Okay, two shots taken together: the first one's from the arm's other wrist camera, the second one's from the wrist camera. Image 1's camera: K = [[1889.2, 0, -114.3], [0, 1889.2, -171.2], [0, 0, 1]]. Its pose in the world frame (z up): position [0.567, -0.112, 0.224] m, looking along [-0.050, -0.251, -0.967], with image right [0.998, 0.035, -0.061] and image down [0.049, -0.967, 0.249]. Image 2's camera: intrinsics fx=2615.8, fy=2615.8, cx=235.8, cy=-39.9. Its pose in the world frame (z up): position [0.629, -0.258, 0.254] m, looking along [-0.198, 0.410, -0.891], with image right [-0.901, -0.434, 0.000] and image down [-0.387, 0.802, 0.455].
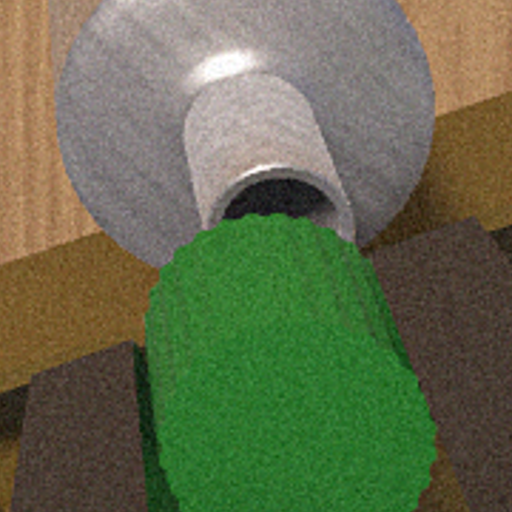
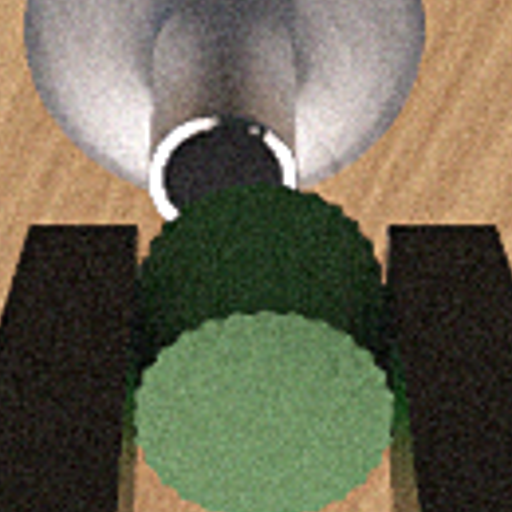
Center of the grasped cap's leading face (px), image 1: (267, 326)
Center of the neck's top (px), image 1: (280, 233)
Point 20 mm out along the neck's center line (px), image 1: (327, 384)
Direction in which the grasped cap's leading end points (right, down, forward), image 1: [0.07, -0.23, 0.97]
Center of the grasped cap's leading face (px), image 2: (260, 284)
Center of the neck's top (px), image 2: (222, 179)
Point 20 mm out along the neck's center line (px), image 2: (221, 350)
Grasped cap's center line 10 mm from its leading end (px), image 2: (263, 379)
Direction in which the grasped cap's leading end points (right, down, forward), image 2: [-0.01, -0.47, 0.88]
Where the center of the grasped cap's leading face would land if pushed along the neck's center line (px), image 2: (259, 185)
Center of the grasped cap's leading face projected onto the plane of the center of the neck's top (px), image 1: (244, 239)
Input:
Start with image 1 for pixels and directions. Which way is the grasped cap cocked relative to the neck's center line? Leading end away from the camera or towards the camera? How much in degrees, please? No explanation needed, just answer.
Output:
Away, 1 deg
